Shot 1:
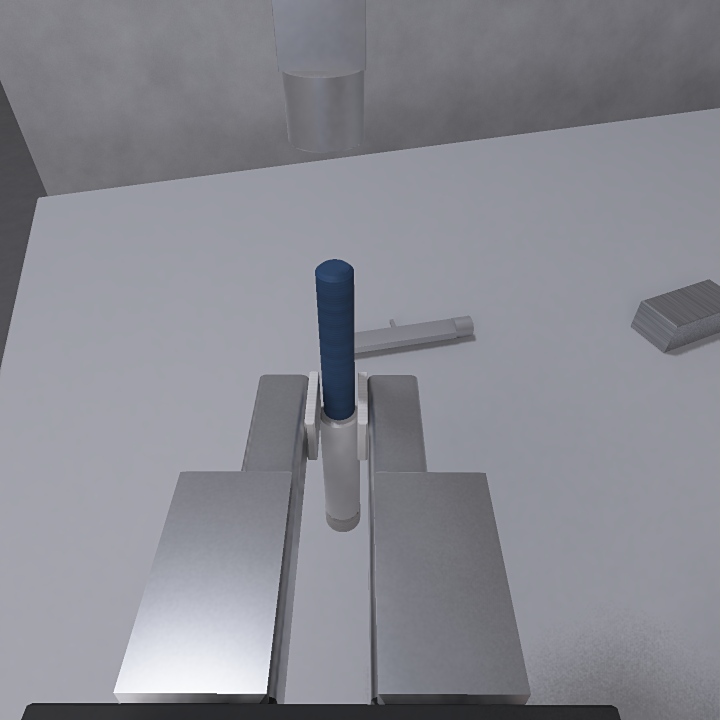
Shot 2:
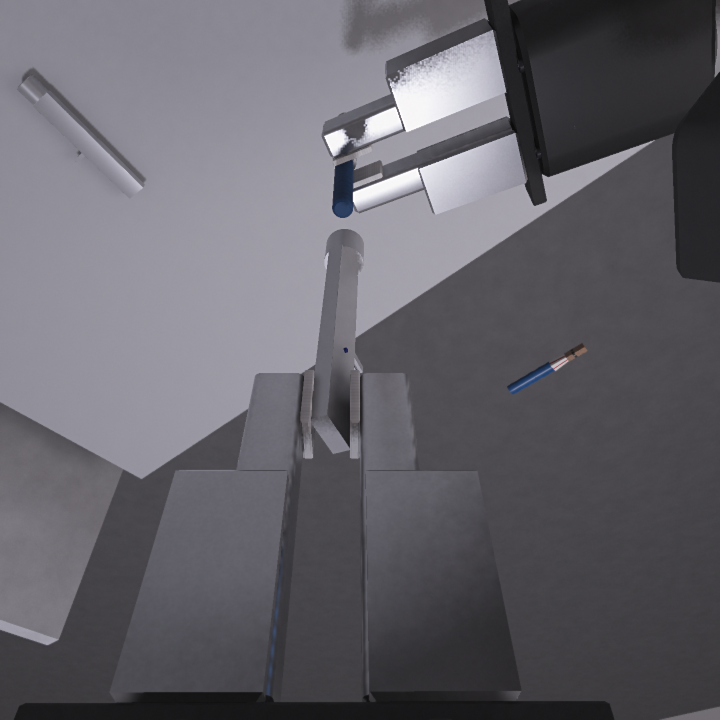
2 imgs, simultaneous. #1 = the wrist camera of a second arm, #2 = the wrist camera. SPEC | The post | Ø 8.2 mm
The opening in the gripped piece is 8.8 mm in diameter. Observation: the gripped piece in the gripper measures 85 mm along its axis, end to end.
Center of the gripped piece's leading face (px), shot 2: (345, 245)

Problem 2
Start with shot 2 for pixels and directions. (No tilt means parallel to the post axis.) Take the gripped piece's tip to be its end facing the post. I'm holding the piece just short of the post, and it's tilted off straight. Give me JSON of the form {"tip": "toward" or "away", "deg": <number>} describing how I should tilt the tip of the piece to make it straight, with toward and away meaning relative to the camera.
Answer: {"tip": "away", "deg": 2}

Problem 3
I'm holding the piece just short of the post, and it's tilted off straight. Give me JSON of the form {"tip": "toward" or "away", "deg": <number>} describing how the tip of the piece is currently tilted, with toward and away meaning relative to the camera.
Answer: {"tip": "toward", "deg": 2}
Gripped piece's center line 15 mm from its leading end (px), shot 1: (321, 41)
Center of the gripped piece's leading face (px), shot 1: (326, 139)
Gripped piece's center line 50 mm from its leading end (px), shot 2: (337, 339)
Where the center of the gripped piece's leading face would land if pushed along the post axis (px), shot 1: (331, 271)
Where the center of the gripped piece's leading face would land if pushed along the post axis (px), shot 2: (346, 209)
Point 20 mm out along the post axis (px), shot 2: (341, 235)
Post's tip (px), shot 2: (342, 209)
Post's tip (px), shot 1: (334, 267)

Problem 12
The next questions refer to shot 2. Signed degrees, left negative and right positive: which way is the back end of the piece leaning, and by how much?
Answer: -2°

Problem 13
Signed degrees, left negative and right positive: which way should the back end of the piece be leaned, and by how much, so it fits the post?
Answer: +2°
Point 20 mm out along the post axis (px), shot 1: (331, 174)

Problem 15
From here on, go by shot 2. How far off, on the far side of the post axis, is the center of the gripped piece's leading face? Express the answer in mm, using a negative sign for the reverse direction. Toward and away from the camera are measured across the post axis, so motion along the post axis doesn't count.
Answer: -0.1
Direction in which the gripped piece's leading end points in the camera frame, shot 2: [0.02, -0.68, 0.73]
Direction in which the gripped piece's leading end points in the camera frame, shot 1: [0.01, 0.76, 0.65]
